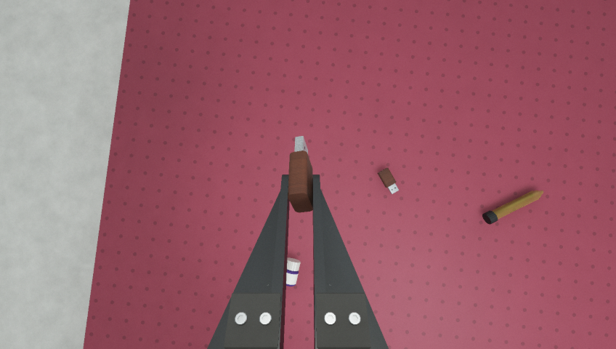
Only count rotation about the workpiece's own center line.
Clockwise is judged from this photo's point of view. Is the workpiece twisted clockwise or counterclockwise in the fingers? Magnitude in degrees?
12.4° counterclockwise
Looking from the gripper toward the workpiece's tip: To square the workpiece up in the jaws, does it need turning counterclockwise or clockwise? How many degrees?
12.4° clockwise
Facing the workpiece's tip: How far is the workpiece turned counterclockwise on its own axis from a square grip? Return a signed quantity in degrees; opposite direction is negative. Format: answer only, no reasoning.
-12.4
